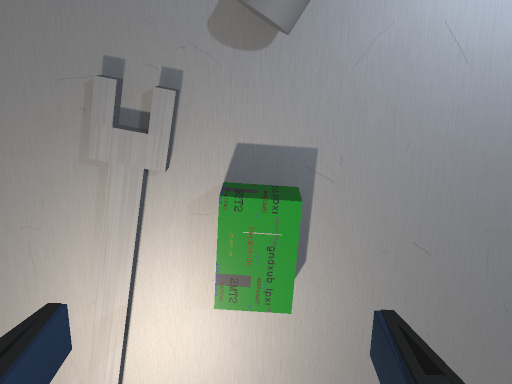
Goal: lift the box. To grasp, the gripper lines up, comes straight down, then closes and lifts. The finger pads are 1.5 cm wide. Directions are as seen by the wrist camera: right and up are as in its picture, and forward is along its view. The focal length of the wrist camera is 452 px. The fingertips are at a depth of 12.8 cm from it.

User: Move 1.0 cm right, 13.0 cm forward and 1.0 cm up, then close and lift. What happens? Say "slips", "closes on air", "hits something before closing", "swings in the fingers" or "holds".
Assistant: holds
